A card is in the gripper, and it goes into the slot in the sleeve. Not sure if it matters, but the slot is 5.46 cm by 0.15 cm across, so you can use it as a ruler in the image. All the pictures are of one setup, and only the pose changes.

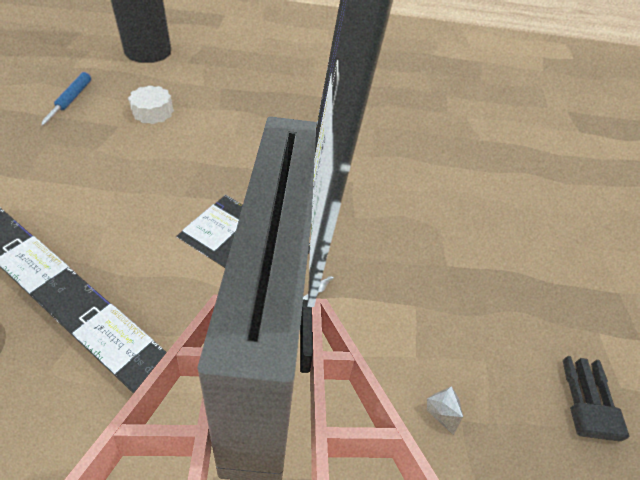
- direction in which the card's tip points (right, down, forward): [-0.18, 0.75, 0.64]
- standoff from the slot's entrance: 3.0 mm

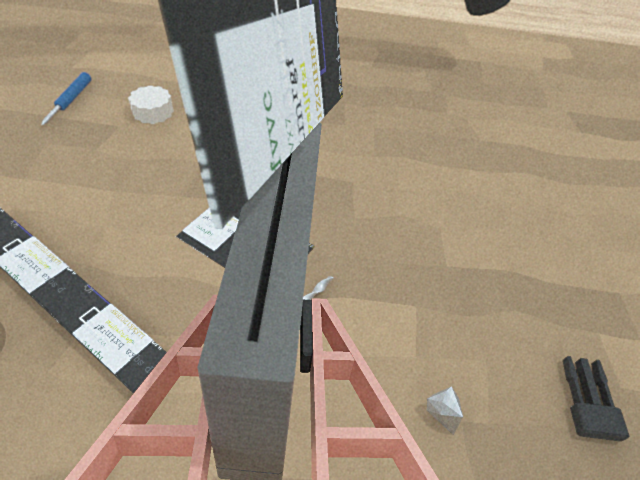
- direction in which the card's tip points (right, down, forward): [0.10, 0.85, 0.51]
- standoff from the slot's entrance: 16.4 mm

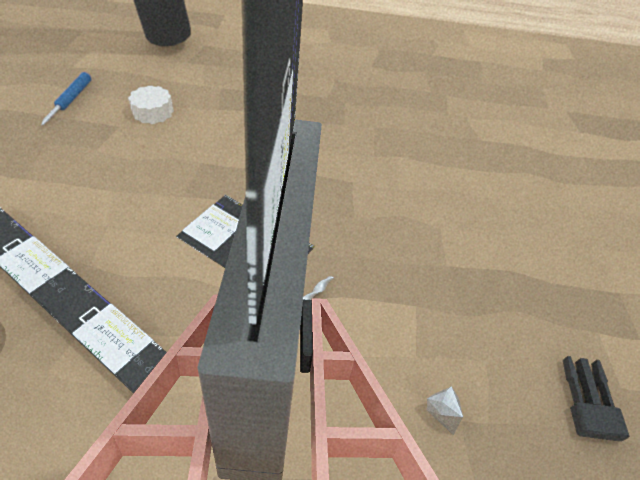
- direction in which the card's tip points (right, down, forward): [-0.10, 0.70, 0.70]
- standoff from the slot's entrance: 3.6 mm

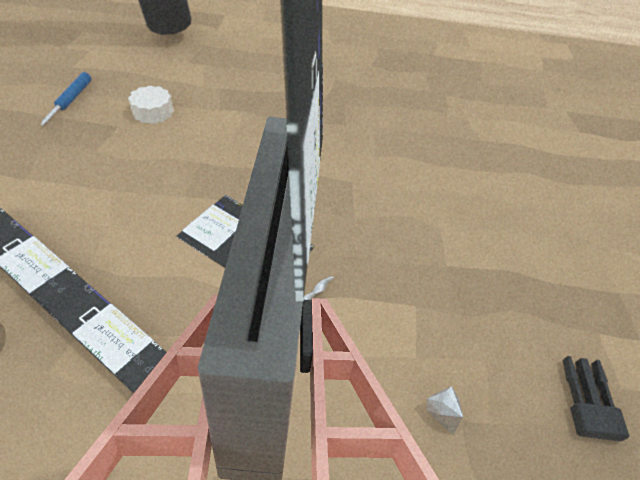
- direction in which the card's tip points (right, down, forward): [0.01, 0.82, 0.57]
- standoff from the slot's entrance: 5.1 mm

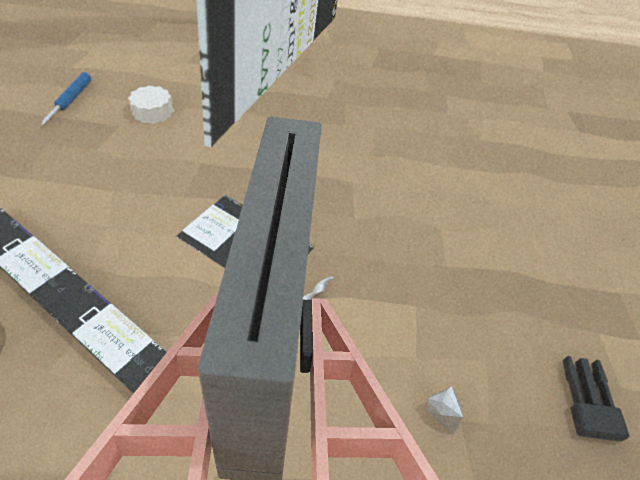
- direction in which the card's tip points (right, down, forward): [-0.13, 0.70, 0.70]
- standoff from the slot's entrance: 21.6 mm
